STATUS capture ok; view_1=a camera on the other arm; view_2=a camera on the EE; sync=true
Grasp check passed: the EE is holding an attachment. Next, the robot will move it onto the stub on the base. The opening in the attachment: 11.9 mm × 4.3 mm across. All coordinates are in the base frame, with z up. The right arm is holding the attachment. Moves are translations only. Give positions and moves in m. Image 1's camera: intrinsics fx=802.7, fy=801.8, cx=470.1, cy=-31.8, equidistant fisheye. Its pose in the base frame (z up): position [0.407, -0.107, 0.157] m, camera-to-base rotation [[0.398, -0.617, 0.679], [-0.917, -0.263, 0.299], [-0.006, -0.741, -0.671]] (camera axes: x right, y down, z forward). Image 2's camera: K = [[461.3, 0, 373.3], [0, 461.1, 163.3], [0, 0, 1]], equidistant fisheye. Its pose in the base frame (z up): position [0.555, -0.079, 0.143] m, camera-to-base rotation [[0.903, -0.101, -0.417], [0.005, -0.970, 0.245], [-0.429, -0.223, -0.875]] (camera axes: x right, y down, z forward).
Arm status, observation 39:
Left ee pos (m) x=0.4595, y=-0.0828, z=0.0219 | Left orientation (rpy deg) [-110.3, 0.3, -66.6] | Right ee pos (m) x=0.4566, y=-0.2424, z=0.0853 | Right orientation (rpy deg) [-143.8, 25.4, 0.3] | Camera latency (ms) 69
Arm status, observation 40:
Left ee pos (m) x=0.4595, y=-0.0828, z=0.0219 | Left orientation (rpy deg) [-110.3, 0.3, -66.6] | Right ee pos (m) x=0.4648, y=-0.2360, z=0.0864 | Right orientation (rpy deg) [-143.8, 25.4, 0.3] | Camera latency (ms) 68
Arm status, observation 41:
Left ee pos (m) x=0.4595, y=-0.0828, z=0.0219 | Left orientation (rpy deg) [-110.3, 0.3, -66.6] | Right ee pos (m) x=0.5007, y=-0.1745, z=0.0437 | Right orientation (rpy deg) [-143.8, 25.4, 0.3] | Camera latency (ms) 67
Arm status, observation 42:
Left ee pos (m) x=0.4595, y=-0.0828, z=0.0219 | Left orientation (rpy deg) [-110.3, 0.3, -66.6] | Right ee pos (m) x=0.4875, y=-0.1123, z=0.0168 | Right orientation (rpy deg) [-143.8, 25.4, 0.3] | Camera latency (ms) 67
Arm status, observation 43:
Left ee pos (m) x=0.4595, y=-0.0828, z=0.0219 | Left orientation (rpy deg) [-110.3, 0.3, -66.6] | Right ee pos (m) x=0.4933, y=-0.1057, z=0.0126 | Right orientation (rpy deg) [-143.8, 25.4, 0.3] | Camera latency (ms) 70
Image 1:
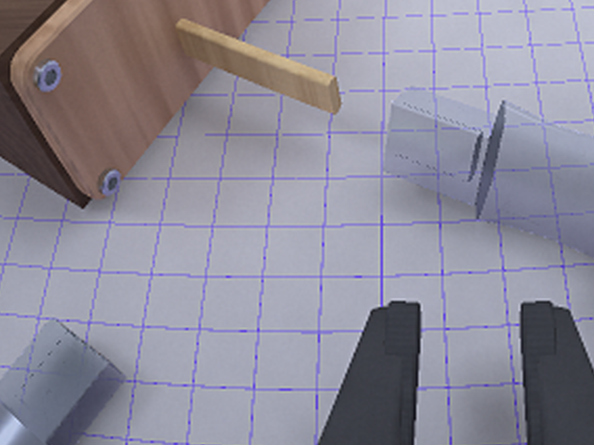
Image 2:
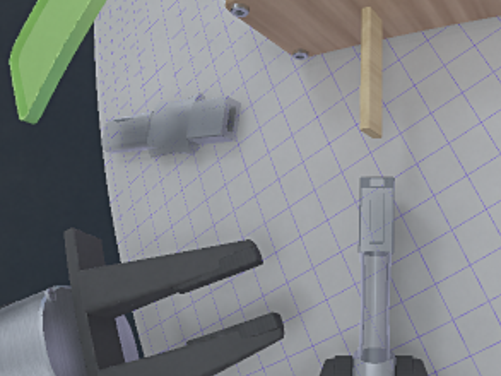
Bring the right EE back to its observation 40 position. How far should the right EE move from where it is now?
x=-0.0285, y=-0.1303, z=0.0738

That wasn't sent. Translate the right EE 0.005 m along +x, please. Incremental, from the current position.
x=0.0050, y=0.0000, z=0.0000
